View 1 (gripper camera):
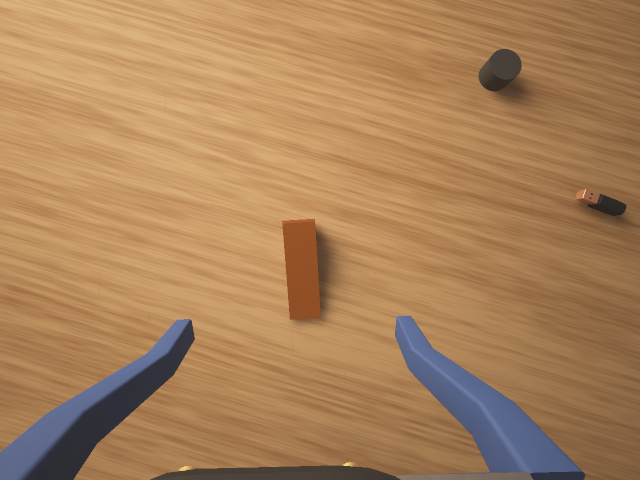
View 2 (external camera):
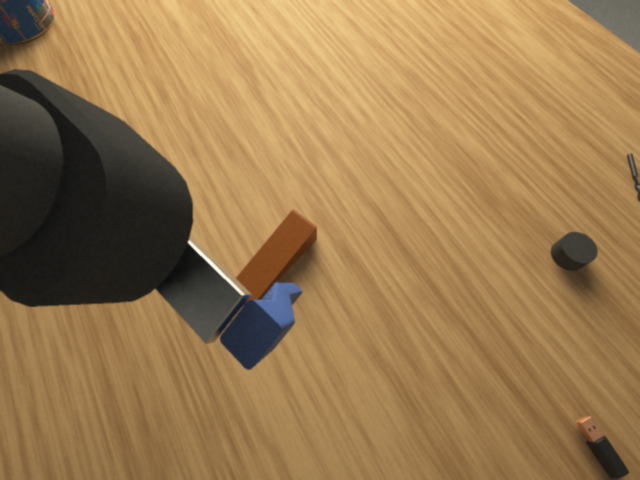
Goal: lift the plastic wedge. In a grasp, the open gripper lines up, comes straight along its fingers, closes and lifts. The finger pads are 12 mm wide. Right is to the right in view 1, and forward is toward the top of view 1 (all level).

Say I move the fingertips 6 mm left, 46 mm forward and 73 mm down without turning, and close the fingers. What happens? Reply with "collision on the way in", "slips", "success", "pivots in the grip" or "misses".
success

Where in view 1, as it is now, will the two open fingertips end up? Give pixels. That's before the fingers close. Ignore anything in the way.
(228, 244) and (358, 242)

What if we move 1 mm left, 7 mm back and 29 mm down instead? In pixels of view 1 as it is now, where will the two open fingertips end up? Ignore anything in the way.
(213, 331) and (380, 328)

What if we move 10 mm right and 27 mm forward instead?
(215, 271) and (413, 269)

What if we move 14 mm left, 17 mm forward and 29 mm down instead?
(190, 289) and (356, 287)
